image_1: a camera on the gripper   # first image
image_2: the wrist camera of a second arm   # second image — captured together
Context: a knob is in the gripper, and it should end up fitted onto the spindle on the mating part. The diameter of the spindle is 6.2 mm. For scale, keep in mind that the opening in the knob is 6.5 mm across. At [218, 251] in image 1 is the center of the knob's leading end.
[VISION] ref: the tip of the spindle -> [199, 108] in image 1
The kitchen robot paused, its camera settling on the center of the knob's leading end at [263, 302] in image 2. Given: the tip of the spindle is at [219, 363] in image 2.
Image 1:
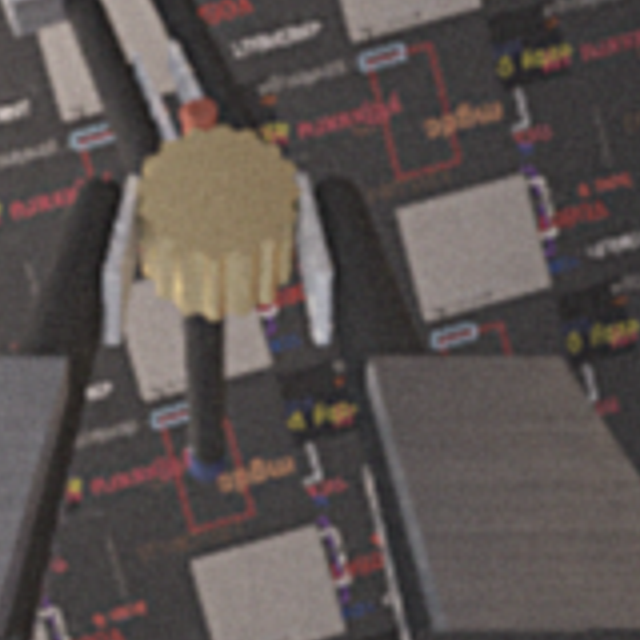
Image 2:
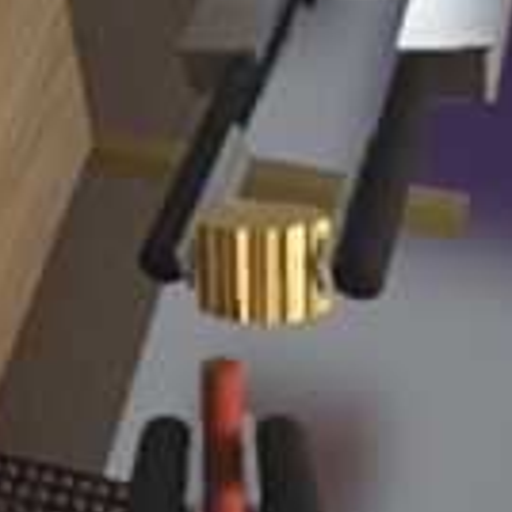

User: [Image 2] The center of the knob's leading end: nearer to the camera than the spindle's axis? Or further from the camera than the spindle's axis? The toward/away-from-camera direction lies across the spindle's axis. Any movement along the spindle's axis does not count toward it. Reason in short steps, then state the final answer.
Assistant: Image 2: leading end at [263, 302], spindle at [219, 363]
Image 1: leading end at [218, 251], spindle at [199, 108]
Let g be the gap along the axis, d the offset away from image 2's camera, and s the offset to the right in image 2
s ≈ 7.4 mm
In image 2 it looks 10.9 mm out along the axis: 0.93 g + 0.37 d - 0.01 s = 10.9
In image 1 it looks -22.7 mm out along the axis: 0.66 g - 0.71 d - 0.24 s = -22.7
Solving: g = 0.1 mm, d = 29.5 mm
Answer: further
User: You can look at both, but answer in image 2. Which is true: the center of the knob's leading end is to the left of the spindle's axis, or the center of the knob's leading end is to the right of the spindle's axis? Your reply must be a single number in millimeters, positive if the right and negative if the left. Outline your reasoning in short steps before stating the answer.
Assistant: Leading end at [263, 302], spindle at [219, 363]
Gap along the axis ≈ 0.1 mm
Pushed straight on, it lands at [263, 303]
Its miss has a component of 44.5 px to the right
Scale that way ≈ 5.98 px/mm
Offset = 44.5 / 5.98 = 7.4 mm
Answer: 7.4
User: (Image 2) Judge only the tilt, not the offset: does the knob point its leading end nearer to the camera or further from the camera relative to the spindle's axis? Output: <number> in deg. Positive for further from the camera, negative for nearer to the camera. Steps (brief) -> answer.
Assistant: If it were straight, the knob would be seen about 72° from end-on
It's seen about 72° from end-on
Its rear end leans 72 - 72 = 0°
Answer: 0
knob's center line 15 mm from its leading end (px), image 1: [218, 194]
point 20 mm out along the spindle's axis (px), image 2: [216, 236]
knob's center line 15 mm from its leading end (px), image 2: [262, 222]
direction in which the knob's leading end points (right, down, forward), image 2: [0.03, 0.95, 0.30]
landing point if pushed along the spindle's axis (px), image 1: [218, 251]
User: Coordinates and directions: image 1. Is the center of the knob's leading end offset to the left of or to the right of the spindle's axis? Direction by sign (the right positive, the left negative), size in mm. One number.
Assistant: 2.9
